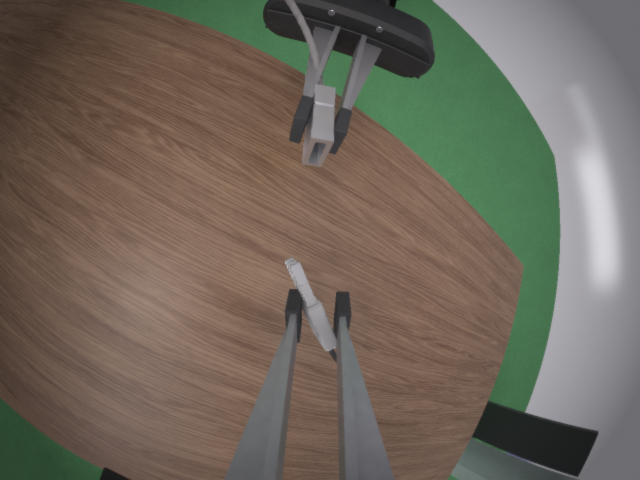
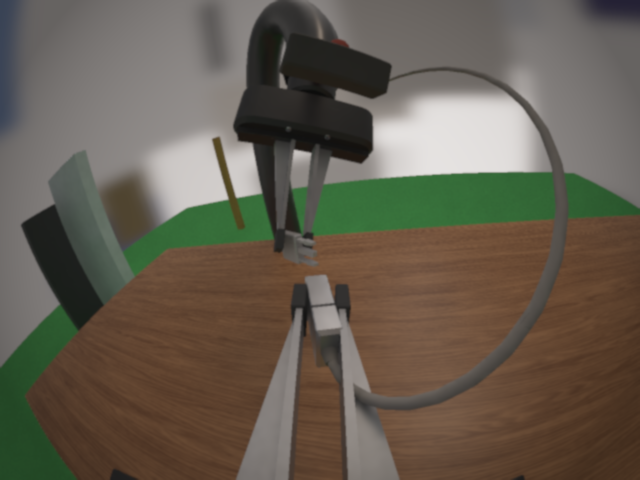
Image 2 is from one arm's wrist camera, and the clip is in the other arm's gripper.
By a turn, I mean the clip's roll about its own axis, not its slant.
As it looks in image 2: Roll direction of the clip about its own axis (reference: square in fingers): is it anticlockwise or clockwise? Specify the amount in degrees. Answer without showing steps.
19° anticlockwise
